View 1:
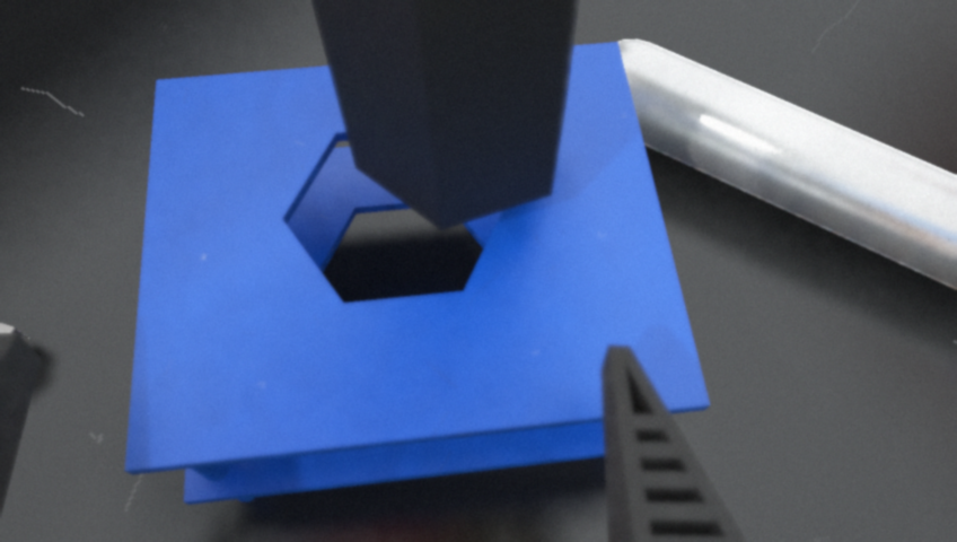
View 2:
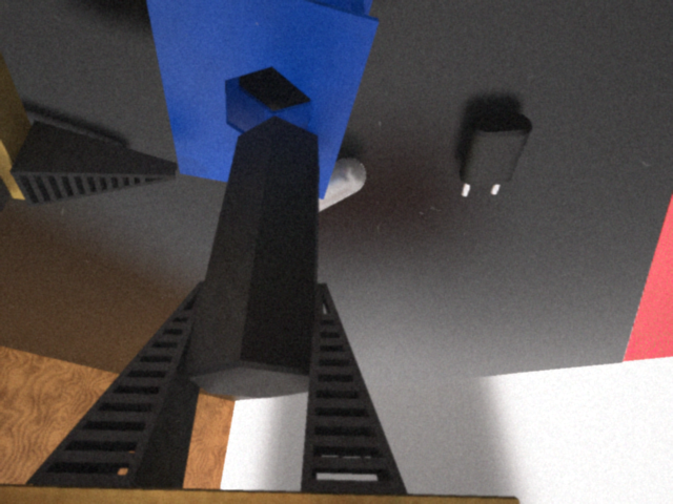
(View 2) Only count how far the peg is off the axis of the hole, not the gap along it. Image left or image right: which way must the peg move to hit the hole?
Image left
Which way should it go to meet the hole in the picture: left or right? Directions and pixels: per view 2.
Left
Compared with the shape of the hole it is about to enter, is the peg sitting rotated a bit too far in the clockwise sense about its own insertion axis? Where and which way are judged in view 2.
No
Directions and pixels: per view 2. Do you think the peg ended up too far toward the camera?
No
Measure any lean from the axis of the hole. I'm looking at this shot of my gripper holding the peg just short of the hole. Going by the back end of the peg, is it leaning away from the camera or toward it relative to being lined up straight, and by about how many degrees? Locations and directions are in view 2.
Toward the camera, 1.5°
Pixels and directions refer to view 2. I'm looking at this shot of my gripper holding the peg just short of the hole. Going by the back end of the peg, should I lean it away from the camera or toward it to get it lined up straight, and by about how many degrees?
Away from the camera, 1.5°
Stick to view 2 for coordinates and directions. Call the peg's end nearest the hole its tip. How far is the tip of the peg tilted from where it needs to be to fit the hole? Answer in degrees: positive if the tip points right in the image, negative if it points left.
-2.1°
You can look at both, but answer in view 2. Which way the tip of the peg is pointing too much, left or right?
It points too much to the left.
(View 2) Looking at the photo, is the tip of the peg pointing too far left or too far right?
It's pointing too far left.
